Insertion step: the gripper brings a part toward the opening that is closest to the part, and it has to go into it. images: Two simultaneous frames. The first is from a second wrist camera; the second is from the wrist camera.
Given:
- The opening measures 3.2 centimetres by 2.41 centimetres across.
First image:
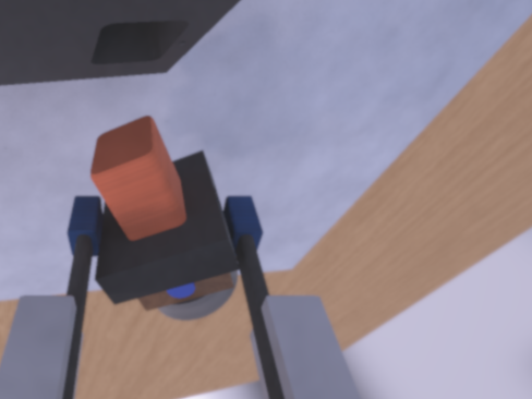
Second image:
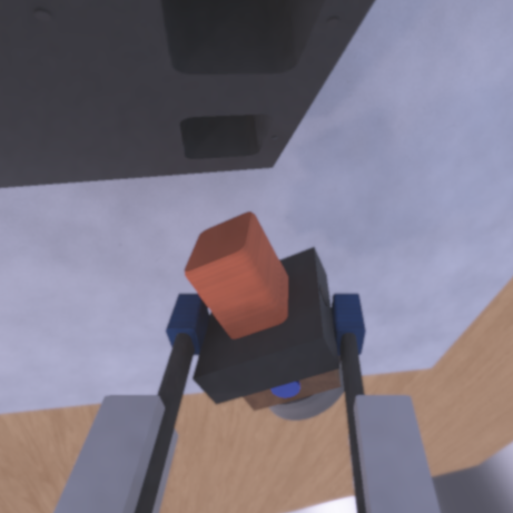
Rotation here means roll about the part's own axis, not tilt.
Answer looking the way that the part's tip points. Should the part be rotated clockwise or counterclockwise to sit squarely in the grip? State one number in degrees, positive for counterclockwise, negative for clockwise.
+1
